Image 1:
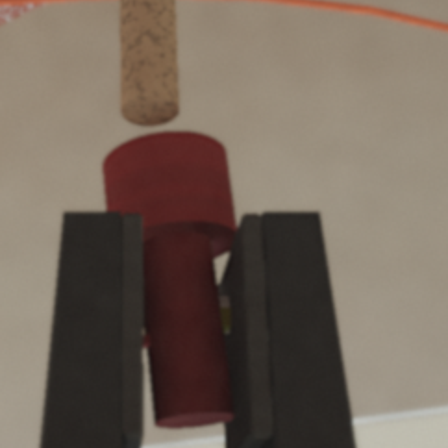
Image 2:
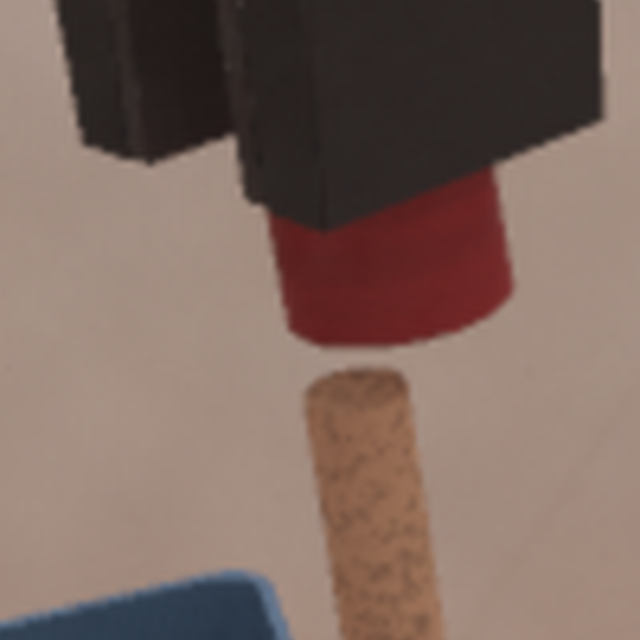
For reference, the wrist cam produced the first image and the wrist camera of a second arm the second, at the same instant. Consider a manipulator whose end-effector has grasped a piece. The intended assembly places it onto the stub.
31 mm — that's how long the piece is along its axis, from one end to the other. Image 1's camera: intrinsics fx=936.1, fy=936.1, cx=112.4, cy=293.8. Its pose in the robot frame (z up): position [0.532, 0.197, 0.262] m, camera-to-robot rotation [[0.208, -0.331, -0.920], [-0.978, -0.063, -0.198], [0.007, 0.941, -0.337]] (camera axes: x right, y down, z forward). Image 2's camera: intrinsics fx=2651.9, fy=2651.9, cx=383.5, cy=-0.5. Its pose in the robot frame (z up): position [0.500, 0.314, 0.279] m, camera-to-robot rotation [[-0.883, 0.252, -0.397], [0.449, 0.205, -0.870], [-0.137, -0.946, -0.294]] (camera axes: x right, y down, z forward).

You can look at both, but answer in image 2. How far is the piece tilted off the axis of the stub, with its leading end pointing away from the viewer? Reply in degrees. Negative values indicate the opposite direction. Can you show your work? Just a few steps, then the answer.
If it were straight, the piece would be seen about 66° from end-on
It's seen about 71° from end-on
Its tail end leans 71 - 66 = 5° away from the viewer, so its leading end points toward the viewer
Final answer: -5
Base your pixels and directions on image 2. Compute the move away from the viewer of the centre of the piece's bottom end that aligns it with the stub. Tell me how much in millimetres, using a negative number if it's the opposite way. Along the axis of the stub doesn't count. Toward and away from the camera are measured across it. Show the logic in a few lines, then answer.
Image 2: leading end at (401, 307), stub at (355, 390)
Image 1: leading end at (164, 159), stub at (150, 111)
Let g be the gap along the axis, d the offset away from image 2's camera, and s the offset to the right in image 2
s ≈ 3.7 mm
In image 2 it looks 4.8 mm out along the axis: 0.9 g + 0.43 d - 0.01 s = 4.8
In image 1 it looks 1.5 mm across the axis (right is positive): 0.79 d - 0.62 s = 1.5
Solving: g = 3.1 mm, d = 4.8 mm
Final answer: -4.8
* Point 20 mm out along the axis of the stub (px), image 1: (154, 276)
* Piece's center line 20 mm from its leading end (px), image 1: (182, 321)
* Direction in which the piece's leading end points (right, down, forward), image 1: [-0.09, -0.95, 0.31]
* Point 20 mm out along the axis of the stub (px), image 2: (308, 93)
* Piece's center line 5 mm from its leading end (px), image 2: (388, 234)
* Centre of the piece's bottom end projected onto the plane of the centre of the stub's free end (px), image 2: (407, 349)
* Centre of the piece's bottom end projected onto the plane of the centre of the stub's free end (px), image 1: (163, 137)
